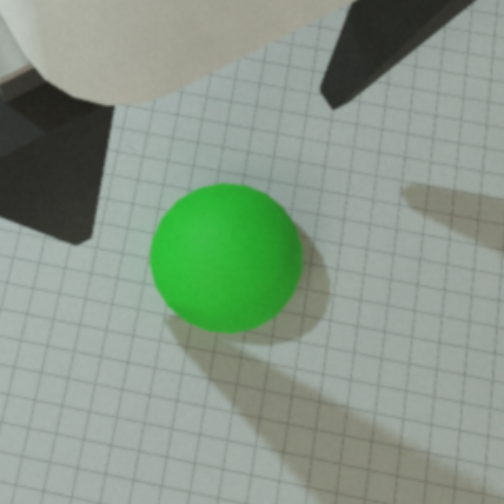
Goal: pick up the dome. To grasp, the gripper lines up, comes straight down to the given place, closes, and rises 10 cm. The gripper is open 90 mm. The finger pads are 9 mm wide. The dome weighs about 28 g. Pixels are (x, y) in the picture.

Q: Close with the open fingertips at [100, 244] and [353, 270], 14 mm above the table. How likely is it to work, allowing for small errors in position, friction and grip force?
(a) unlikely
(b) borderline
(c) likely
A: b
